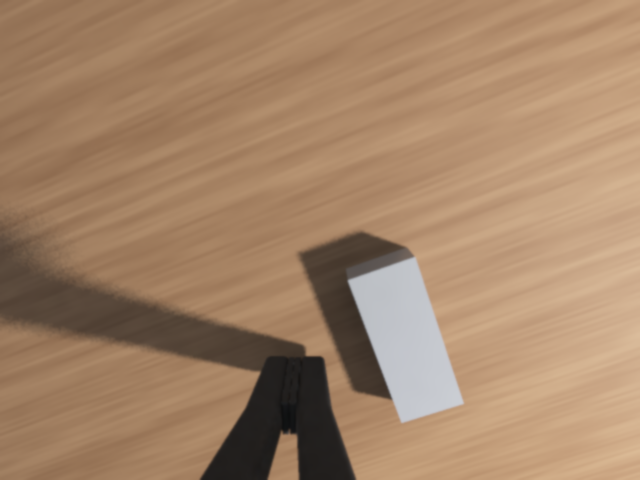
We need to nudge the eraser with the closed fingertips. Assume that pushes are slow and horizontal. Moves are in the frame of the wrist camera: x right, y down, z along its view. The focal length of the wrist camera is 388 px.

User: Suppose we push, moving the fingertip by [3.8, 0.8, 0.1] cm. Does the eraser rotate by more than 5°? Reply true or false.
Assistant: true

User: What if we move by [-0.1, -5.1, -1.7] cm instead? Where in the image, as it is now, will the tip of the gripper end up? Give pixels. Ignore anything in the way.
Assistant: [287, 208]

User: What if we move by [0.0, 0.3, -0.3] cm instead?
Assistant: [294, 381]
